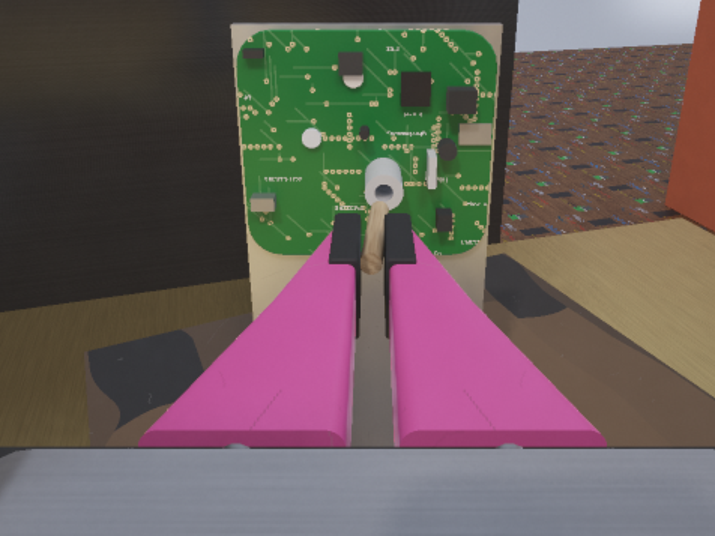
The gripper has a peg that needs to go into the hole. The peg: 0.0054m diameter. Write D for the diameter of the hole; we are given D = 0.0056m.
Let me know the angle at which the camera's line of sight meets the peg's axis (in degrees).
18°

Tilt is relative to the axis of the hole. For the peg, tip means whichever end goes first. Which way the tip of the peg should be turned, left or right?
It should be turned to the left.

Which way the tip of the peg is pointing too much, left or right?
It points too much to the right.

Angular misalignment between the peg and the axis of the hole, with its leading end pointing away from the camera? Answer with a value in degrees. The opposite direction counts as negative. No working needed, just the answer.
5

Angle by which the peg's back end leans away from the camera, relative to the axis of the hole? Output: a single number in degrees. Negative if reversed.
-5

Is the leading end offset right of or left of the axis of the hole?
Left

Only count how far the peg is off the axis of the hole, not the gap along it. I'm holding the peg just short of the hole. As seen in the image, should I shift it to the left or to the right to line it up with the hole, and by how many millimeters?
To the right, 1 mm

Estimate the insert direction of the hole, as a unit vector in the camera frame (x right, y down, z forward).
[0.00, -0.35, 0.94]

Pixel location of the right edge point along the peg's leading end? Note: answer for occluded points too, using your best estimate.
(388, 209)

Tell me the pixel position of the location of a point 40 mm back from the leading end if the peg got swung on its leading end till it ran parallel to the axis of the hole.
(381, 277)

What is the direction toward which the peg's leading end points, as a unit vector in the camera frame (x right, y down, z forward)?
[0.06, -0.26, 0.96]

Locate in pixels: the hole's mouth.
(383, 193)

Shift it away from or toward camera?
Toward

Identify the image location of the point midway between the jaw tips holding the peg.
(372, 249)

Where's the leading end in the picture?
(379, 209)

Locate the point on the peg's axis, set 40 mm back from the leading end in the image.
(371, 262)

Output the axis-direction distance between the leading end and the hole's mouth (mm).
6 mm
